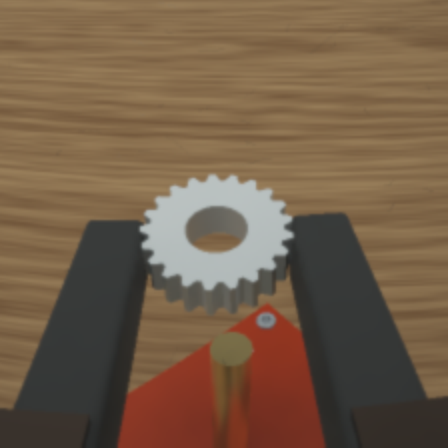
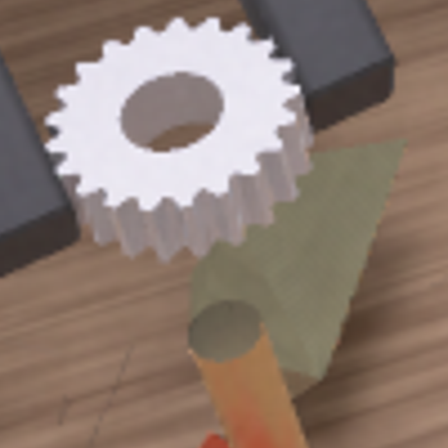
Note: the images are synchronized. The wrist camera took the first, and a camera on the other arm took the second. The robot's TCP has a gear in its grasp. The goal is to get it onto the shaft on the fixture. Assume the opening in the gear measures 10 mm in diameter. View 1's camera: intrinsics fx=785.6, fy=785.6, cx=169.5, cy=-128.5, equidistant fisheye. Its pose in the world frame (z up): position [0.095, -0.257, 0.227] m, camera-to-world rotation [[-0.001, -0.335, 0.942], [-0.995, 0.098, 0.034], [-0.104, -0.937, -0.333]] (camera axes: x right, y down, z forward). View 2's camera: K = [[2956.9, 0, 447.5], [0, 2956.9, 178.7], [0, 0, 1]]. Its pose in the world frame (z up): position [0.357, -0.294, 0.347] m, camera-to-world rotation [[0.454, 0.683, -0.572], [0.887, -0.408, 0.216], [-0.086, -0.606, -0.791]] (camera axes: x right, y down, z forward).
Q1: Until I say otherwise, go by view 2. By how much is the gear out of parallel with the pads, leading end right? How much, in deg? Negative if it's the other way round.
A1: -1
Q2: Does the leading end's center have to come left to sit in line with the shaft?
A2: yes
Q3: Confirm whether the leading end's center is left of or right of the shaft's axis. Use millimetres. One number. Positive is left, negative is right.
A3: -2
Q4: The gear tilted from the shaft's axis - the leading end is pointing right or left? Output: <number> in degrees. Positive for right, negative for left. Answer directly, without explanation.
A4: -1
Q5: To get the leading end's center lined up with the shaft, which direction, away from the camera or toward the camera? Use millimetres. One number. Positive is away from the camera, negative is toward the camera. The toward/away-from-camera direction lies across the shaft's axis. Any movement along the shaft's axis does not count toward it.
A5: 1
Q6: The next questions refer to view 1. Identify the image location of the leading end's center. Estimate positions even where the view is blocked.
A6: [217, 255]
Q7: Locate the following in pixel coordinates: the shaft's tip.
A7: [231, 348]
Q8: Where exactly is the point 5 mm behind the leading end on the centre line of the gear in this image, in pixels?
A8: [216, 237]
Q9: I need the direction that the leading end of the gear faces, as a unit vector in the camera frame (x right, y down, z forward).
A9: [0.07, 0.91, 0.42]
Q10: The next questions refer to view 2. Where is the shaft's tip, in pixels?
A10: [225, 330]
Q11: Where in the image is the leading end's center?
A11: [188, 162]
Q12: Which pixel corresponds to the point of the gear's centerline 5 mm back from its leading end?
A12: [177, 127]
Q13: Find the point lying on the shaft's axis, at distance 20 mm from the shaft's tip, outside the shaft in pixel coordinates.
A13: [179, 208]
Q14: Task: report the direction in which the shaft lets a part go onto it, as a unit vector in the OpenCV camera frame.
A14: [0.16, 0.63, 0.76]
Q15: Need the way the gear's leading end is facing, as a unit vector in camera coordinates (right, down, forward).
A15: [0.15, 0.65, 0.74]
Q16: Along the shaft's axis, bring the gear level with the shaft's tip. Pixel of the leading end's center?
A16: [250, 333]
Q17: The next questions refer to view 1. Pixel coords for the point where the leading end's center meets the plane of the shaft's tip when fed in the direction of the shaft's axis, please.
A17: [219, 341]
